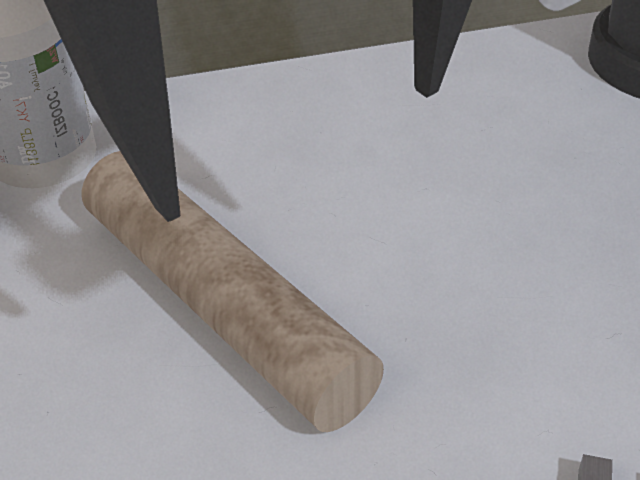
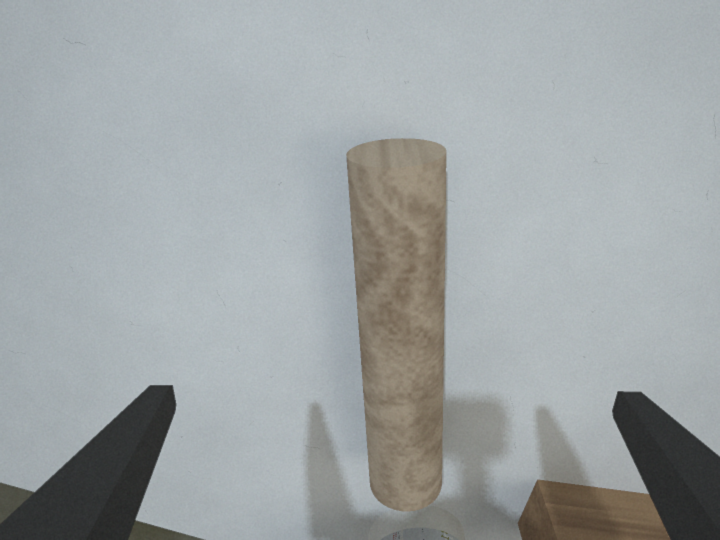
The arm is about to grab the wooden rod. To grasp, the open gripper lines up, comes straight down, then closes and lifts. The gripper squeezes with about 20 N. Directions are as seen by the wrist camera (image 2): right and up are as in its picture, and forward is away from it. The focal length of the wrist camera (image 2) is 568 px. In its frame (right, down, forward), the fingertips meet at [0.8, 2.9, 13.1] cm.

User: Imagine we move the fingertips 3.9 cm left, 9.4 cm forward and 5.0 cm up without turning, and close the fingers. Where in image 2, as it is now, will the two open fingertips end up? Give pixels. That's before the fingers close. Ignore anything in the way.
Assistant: [153, 215] and [409, 219]

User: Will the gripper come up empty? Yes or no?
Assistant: Yes

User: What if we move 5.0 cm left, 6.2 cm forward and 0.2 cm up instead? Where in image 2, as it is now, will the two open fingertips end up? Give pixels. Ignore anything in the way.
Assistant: [86, 350] and [385, 354]

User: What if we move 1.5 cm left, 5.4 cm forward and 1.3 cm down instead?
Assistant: [183, 397] and [494, 402]

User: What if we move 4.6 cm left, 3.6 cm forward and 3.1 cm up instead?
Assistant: [56, 262] and [401, 266]

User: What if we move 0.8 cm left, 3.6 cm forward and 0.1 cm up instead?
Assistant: [186, 362] and [530, 367]

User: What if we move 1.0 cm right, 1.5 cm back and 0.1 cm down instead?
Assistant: [201, 417] and [697, 424]

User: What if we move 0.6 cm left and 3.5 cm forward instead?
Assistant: [192, 368] and [538, 373]
